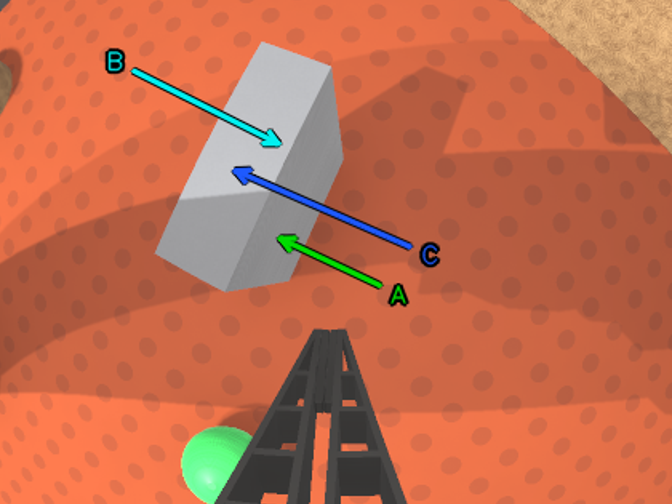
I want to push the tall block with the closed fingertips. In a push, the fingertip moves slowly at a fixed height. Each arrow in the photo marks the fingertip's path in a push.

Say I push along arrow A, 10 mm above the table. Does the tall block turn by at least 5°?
Yes

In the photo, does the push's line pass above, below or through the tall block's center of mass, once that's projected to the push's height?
Below it

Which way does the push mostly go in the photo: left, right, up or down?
left

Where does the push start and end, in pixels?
From (379, 285) to (280, 238)
